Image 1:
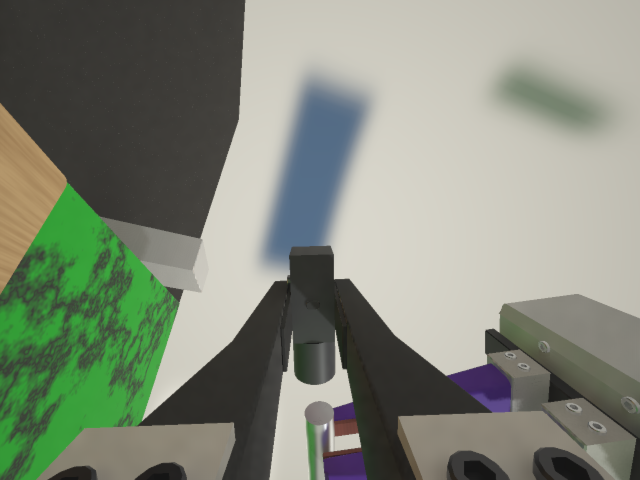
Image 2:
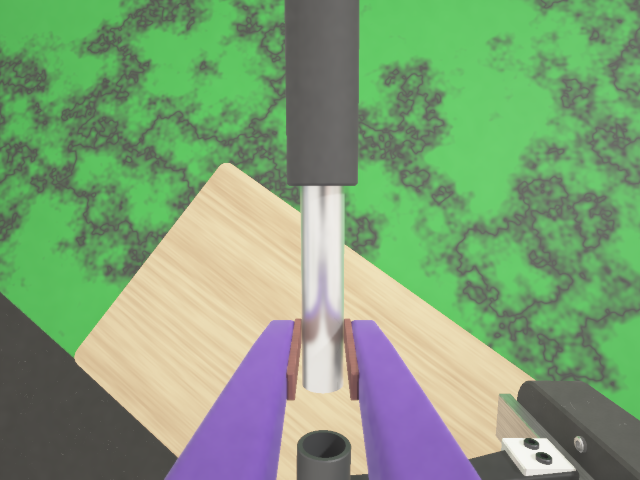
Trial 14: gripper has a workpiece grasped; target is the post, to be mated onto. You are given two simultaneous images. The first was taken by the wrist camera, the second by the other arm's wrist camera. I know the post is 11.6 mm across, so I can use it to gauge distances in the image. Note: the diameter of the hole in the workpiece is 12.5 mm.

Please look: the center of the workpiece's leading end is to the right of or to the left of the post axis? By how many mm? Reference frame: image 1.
0.8 mm left
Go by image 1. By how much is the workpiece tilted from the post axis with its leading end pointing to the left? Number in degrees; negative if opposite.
+1.2
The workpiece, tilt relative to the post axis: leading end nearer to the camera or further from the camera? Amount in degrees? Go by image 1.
1.5 degrees nearer
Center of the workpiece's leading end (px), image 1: (314, 371)
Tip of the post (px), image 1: (319, 412)
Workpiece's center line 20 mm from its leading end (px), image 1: (313, 322)
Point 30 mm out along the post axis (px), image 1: (315, 344)
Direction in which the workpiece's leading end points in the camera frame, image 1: [0.03, 0.98, 0.19]
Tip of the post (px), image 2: (322, 383)
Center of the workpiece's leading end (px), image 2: (324, 444)
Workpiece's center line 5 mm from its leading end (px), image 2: (323, 460)
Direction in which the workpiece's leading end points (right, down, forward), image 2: [0.02, -0.99, -0.12]
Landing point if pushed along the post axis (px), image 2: (324, 381)
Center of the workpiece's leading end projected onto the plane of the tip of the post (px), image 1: (317, 413)
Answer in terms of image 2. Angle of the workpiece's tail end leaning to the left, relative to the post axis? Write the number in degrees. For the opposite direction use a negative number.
+1.4
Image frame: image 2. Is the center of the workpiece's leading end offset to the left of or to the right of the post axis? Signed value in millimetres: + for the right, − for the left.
+0.3
